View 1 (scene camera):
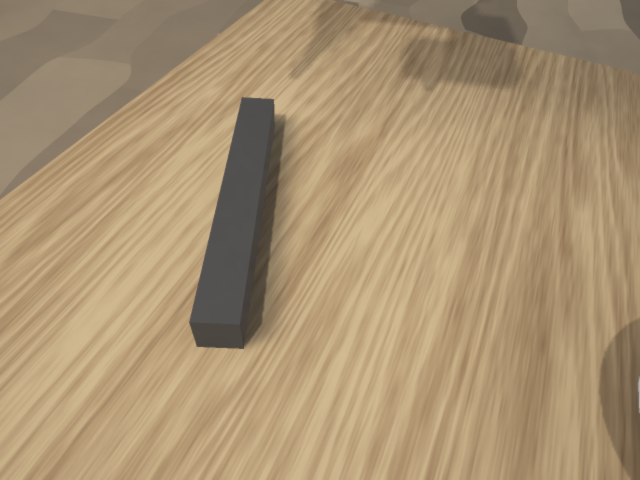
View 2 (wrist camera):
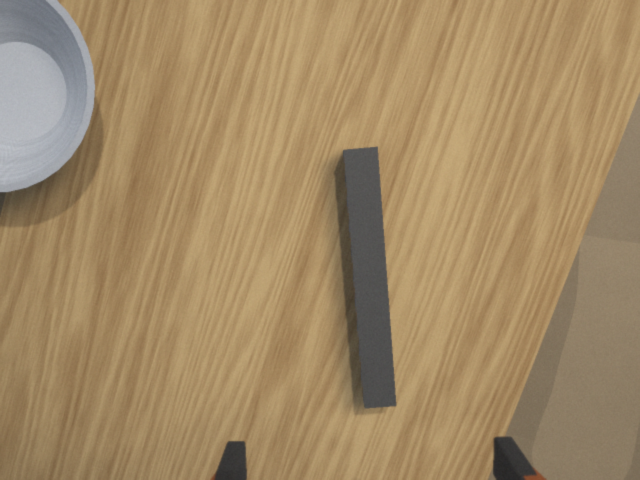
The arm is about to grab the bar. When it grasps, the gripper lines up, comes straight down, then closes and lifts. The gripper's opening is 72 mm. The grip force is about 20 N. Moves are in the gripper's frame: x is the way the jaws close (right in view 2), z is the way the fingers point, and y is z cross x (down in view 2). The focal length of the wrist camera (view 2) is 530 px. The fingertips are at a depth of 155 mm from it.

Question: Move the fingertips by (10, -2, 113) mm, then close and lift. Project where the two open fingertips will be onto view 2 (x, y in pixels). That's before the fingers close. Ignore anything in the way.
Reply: (299, 335) and (442, 332)

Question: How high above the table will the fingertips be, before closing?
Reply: 21 mm

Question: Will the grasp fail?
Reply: Yes
